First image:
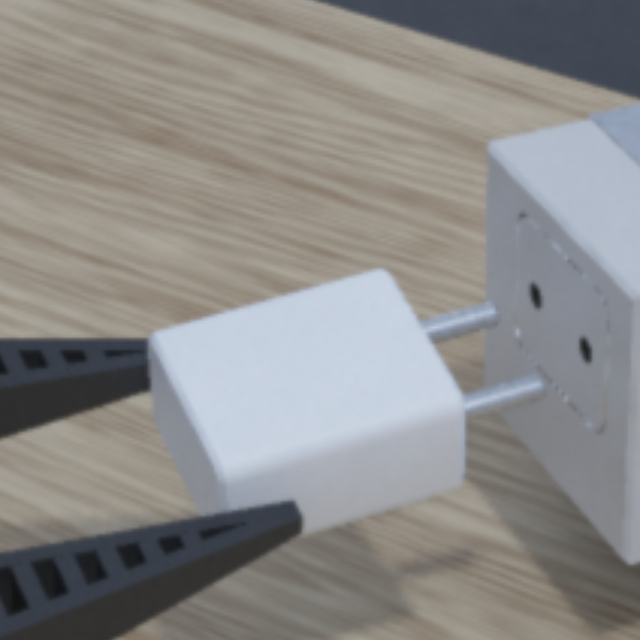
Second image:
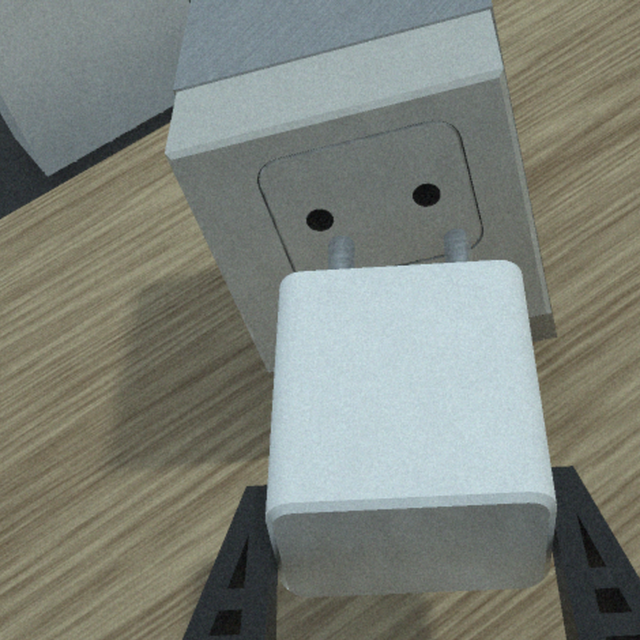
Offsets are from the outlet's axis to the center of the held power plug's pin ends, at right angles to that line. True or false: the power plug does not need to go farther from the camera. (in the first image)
False
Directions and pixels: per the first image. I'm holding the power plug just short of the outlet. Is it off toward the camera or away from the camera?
It's off toward the camera.
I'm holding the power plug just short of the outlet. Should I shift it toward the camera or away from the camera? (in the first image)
I should shift it away from the camera.
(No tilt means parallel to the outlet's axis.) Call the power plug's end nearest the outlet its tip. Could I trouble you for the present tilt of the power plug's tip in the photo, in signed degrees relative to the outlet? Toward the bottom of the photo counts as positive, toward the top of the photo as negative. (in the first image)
-2°
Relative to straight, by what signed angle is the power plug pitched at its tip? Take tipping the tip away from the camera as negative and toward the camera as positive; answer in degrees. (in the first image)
+4°
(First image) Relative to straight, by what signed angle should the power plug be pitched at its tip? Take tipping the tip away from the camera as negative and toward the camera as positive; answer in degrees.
-4°
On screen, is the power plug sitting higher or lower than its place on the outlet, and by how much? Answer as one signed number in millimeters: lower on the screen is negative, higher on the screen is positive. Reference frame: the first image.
-3 mm
